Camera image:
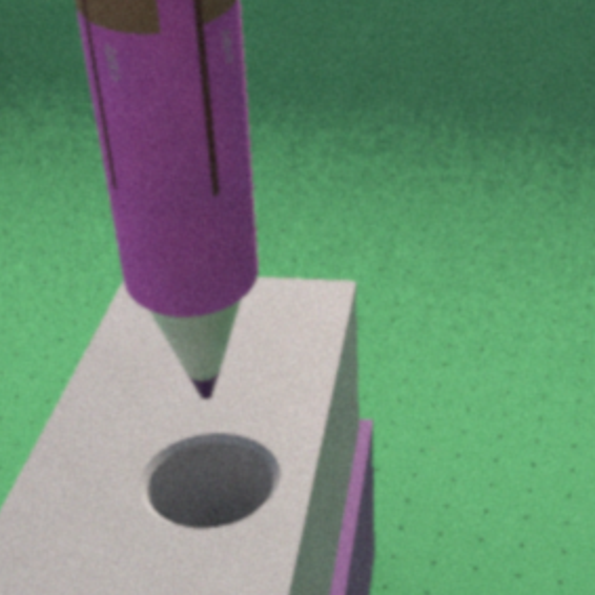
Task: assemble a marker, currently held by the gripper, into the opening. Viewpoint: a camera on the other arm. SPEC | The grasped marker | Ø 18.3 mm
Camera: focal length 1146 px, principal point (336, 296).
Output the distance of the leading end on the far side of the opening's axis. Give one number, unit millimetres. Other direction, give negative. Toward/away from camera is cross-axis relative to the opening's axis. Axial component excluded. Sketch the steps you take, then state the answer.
Leading end at (206, 395), opening at (210, 478)
Gap along the axis ≈ 19.9 mm
Pushed straight in, it lands at (217, 494)
Its miss has a component of 17.3 px closer to the camera
Scale that way ≈ 4.18 px/mm
Offset = 17.3 / 4.18 = 4.1 mm
=> -4.1
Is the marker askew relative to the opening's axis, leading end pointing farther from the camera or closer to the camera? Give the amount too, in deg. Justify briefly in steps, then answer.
If it were straight, the marker would be seen about 53° from end-on
It's seen about 44° from end-on
Its top leans 53 - 44 = 9° closer to the camera, so its leading end points farther from the camera
=> Farther, 9°
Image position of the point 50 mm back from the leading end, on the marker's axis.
(171, 107)
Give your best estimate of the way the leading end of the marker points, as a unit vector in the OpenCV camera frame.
[0.01, 0.75, 0.66]
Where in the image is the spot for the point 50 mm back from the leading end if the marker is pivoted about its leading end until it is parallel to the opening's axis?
(170, 80)
